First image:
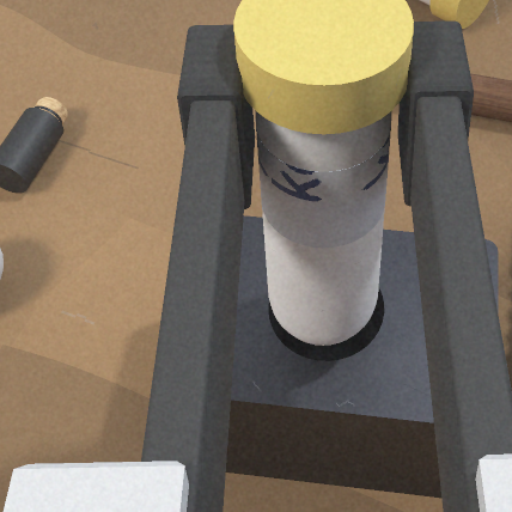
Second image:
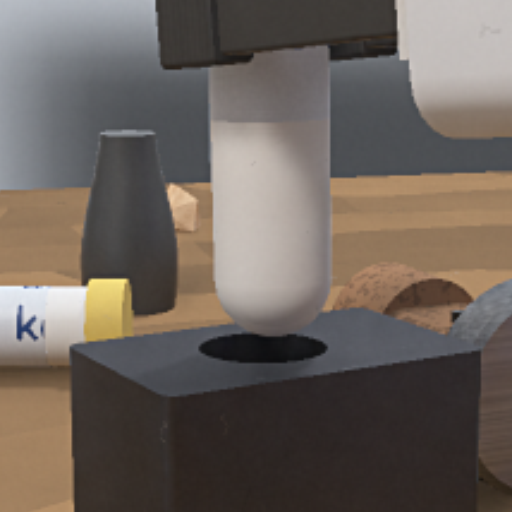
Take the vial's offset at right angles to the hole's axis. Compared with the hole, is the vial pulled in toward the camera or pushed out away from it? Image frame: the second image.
Pulled in
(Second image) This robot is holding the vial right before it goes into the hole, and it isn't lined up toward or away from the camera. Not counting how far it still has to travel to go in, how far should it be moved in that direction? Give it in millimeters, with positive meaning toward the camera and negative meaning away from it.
-3.7 mm
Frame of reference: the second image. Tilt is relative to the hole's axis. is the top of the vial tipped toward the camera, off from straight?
no
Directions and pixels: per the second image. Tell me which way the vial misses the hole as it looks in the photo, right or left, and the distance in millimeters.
Right, 2.0 millimeters
